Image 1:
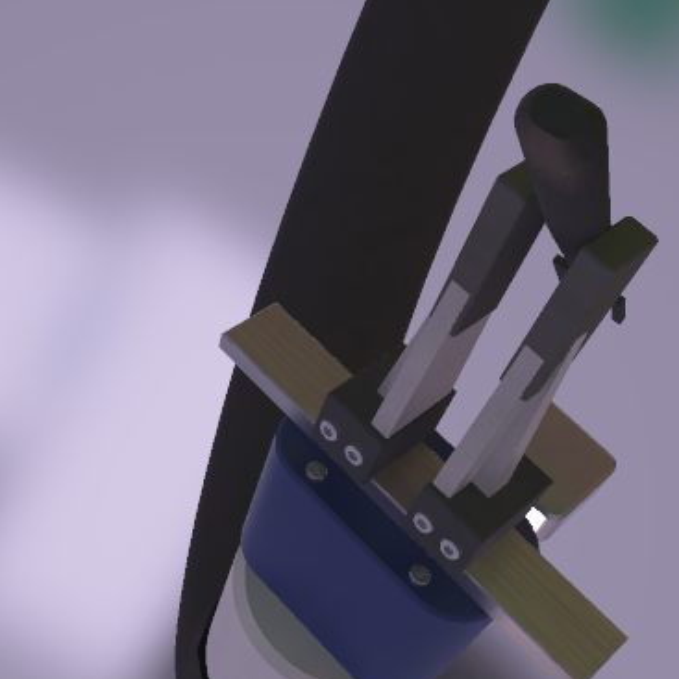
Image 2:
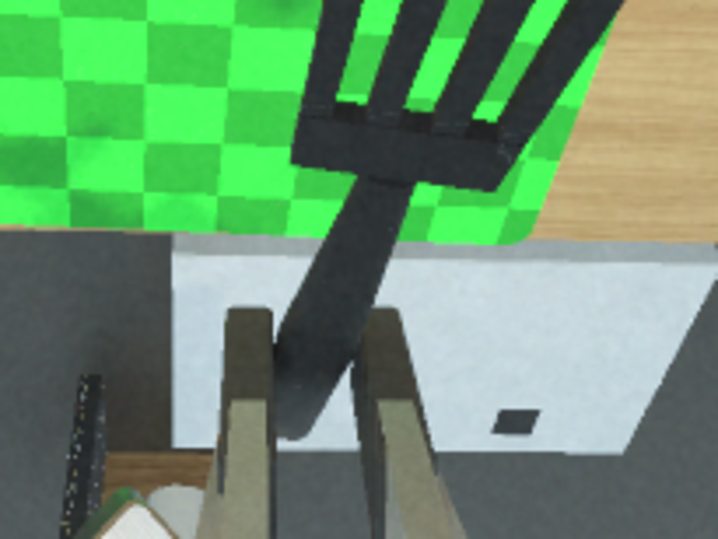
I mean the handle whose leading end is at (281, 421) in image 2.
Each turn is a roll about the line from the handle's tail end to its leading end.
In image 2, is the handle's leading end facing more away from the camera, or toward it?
away
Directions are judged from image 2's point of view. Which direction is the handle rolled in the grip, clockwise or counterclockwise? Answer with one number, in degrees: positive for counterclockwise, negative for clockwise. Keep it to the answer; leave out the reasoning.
-7
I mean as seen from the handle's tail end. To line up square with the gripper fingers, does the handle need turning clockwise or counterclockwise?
counterclockwise
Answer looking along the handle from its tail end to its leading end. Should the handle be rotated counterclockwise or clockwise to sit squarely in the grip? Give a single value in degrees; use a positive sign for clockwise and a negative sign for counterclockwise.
-7
